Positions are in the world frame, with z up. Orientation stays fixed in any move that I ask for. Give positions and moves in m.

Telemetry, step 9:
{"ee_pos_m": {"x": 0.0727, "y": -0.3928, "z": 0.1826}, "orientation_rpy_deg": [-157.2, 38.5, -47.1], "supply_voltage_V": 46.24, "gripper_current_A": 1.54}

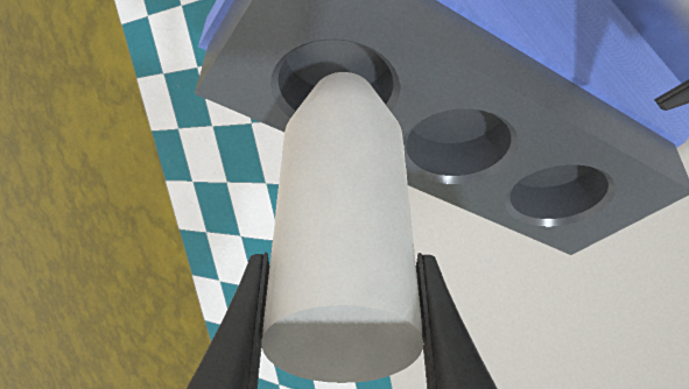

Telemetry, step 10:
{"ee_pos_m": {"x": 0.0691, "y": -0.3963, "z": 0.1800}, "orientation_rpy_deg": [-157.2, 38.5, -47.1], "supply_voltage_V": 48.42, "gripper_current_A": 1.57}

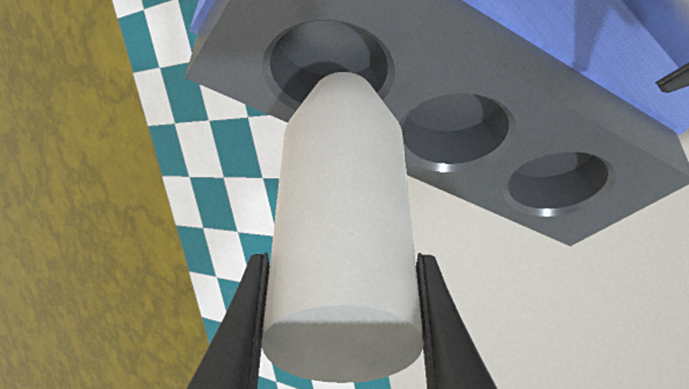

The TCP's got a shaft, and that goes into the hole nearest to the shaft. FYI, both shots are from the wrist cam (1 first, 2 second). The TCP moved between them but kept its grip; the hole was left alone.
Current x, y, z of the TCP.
{"x": 0.0691, "y": -0.3963, "z": 0.1800}
